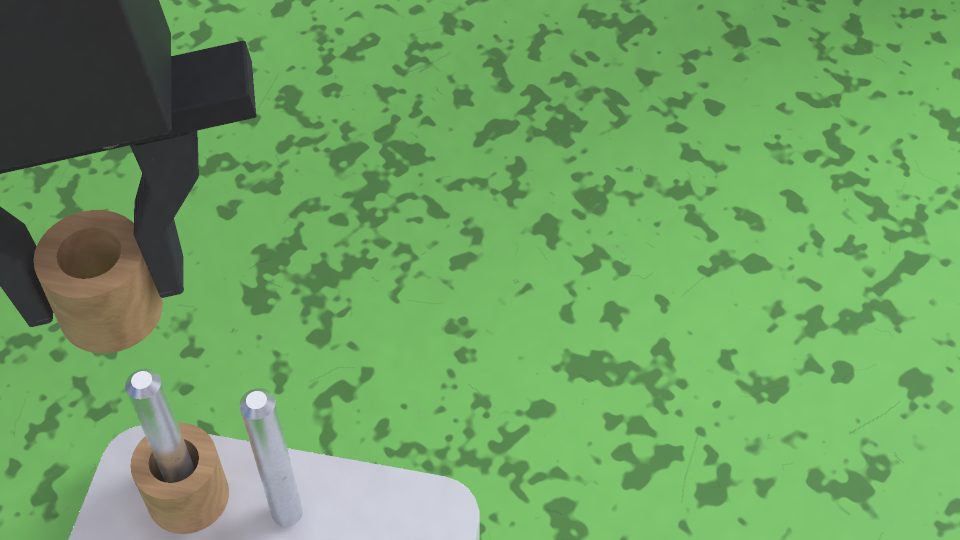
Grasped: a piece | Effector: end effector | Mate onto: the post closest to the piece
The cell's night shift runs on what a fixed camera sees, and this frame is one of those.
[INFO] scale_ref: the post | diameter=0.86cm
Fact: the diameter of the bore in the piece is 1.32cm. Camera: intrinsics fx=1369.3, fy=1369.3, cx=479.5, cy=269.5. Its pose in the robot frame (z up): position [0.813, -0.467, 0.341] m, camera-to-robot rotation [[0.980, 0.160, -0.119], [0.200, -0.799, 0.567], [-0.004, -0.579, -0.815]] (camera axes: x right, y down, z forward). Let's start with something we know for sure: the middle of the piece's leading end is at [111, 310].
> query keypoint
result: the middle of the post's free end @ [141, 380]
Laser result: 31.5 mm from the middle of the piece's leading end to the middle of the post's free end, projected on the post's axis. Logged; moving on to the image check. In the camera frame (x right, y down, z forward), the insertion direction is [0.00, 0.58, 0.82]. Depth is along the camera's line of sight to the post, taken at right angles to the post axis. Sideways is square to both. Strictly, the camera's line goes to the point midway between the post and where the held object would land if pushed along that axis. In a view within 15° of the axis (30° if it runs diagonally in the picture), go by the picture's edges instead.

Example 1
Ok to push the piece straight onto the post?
Yes. It's lined up and straight, so guide it straight on.

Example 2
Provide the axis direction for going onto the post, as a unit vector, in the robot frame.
[0.00, 0.00, -1.00]

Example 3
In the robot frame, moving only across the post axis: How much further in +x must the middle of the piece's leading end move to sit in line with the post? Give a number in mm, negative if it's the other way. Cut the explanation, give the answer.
-0.1

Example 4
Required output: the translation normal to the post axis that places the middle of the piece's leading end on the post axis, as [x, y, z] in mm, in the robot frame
[-0.1, 1.0, 0.0]
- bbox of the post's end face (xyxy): [131, 371, 151, 388]
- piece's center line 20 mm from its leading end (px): [90, 257]
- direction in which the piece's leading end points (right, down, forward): [0.00, 0.58, 0.81]
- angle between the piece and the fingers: 13°
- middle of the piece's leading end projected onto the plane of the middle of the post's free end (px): [140, 383]
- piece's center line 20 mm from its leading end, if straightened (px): [89, 257]
